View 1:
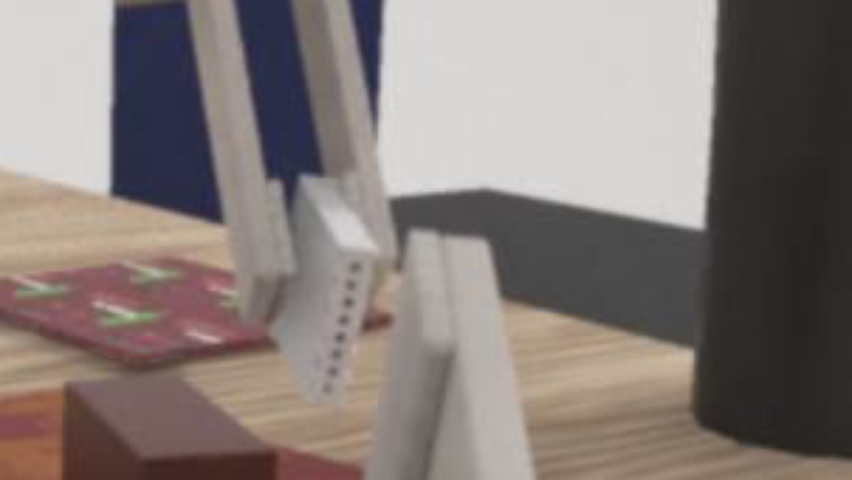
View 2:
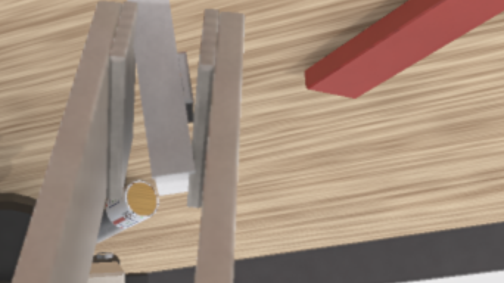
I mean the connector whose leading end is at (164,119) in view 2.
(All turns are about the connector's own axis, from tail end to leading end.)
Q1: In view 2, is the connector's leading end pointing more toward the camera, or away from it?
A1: Away

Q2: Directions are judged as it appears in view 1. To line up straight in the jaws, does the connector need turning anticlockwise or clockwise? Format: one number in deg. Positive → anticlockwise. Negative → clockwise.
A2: 14
